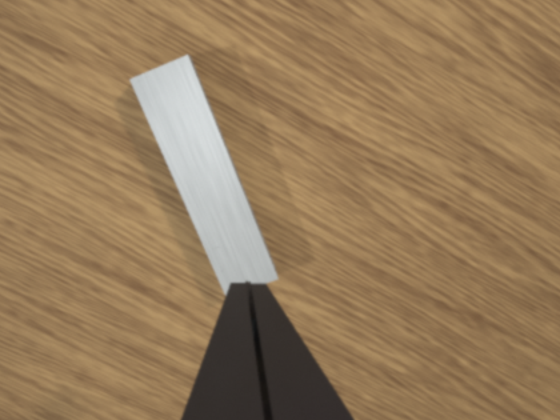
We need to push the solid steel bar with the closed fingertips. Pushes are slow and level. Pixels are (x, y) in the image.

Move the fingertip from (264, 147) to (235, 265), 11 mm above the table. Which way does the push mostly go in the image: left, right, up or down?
down

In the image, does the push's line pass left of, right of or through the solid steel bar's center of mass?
Right of it

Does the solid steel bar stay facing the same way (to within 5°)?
No.
